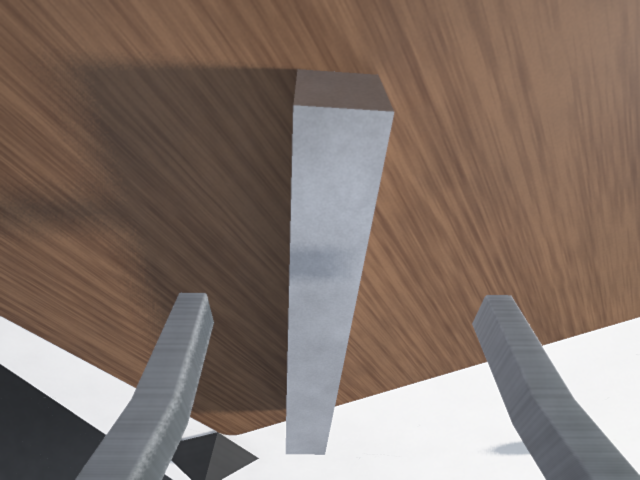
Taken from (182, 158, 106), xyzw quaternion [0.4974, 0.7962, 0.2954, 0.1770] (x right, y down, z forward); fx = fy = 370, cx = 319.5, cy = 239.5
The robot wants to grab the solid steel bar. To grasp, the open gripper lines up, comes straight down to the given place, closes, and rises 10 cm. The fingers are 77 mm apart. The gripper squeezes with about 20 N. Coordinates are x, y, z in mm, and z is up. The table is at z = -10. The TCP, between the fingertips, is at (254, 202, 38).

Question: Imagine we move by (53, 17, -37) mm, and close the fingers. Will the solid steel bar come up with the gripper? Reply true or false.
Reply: true
